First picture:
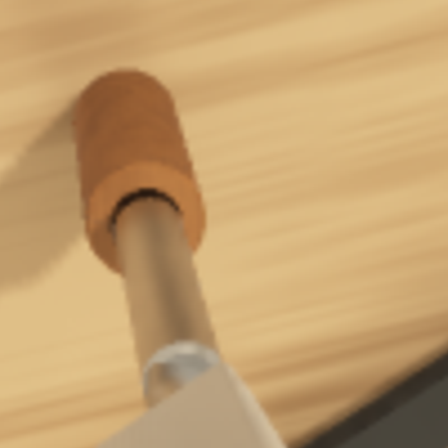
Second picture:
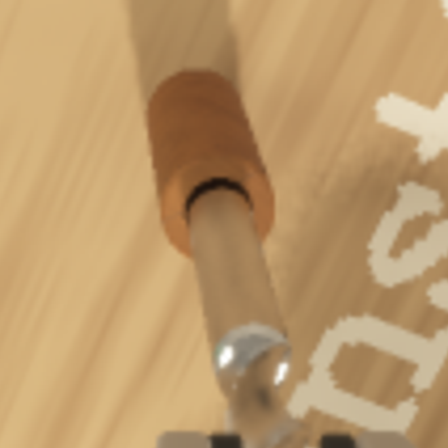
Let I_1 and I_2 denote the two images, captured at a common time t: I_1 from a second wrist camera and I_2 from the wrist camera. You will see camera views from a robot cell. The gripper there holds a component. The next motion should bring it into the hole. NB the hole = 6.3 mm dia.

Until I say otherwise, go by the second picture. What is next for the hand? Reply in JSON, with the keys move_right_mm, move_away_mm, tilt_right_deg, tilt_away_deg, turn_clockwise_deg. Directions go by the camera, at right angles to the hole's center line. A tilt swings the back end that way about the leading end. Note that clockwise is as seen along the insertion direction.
{"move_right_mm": 0.0, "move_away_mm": -0.1, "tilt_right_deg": 0, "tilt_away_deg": 0, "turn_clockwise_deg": 0}
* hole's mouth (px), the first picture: (145, 223)
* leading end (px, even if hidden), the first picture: (148, 229)
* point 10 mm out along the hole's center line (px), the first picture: (153, 261)
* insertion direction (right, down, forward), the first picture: [0.00, -0.45, 0.89]
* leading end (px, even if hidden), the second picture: (219, 218)
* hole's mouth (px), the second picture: (218, 211)
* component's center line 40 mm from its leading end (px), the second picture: (259, 392)
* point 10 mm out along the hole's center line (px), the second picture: (227, 246)
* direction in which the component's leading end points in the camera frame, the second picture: [0.00, -0.46, 0.89]
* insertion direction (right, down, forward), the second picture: [0.00, -0.45, 0.89]
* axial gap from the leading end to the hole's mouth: 1.9 mm
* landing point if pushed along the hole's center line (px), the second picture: (218, 212)
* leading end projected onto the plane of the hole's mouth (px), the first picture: (146, 222)
